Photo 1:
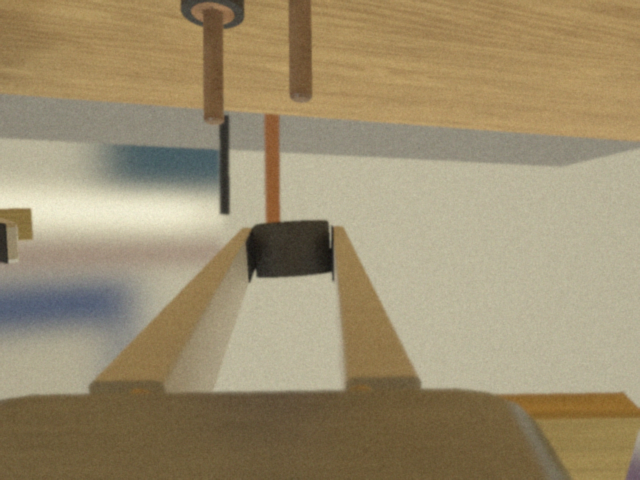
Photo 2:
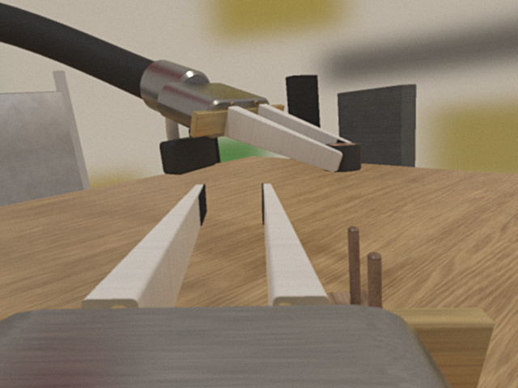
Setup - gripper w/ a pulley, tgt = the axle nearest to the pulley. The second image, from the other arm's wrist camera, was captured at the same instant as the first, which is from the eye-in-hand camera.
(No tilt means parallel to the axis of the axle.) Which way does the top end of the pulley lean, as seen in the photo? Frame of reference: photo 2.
Right
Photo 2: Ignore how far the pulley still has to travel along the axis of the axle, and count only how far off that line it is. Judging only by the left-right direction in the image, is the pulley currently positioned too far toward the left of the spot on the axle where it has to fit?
Yes
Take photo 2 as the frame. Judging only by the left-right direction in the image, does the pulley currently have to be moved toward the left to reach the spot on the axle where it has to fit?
No
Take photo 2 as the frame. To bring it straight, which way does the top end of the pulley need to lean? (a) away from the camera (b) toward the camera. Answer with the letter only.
b
